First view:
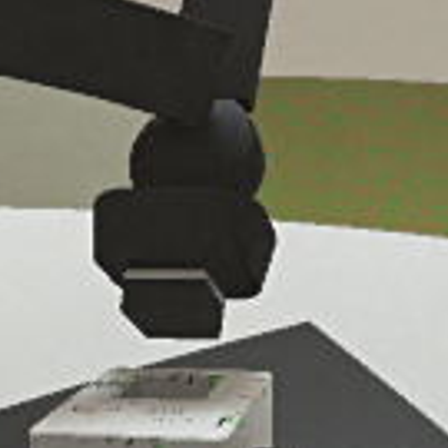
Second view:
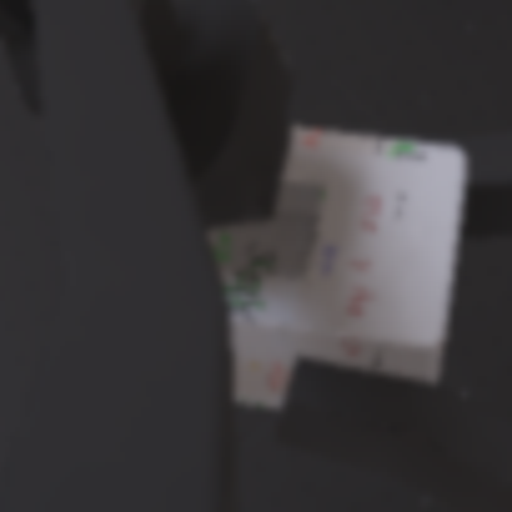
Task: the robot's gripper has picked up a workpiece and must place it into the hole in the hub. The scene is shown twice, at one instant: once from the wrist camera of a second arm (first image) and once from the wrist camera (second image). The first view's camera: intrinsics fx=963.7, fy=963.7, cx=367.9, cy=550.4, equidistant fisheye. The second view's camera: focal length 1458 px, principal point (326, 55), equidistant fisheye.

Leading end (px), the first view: (170, 327)
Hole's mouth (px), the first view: (169, 385)
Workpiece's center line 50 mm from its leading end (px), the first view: (214, 65)
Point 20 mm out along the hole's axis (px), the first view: (165, 262)
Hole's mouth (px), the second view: (259, 222)
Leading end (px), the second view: (242, 183)
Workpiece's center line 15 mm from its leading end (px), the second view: (172, 115)
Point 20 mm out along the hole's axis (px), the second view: (252, 138)
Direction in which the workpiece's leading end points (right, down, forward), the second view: [0.51, 0.58, 0.64]
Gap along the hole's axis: 9.2 mm
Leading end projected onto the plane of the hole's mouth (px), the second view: (246, 219)
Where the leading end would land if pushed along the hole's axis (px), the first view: (172, 382)
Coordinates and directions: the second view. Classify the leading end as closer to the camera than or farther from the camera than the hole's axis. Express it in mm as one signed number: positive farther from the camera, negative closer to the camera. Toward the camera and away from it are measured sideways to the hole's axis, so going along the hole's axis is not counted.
0.5
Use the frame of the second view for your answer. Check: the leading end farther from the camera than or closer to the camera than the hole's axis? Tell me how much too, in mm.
Farther, 0.5 mm
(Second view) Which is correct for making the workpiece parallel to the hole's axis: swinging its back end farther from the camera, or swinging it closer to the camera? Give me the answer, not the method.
Closer
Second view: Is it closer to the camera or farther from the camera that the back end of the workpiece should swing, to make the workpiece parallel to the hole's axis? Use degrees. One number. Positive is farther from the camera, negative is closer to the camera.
-10
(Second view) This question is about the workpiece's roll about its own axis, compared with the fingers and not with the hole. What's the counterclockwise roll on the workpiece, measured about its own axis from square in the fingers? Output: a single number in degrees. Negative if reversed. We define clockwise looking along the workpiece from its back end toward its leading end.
-7
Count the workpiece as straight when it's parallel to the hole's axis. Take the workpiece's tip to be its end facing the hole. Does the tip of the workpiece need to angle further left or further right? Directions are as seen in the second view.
Further left
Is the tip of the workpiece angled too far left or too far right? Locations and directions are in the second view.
Too far right
